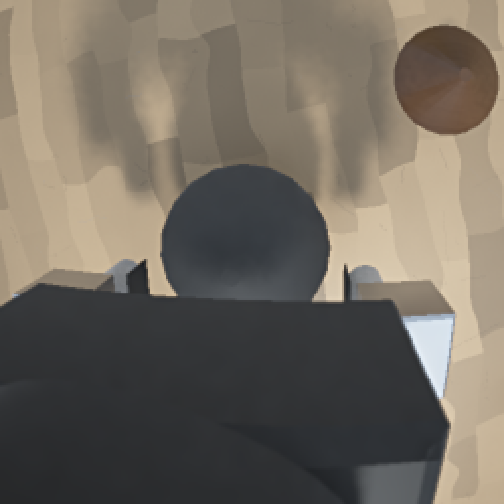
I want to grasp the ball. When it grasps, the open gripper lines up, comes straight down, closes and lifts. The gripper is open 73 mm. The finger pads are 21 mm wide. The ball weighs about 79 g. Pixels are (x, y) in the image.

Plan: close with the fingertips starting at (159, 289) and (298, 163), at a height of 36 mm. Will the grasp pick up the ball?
Yes.
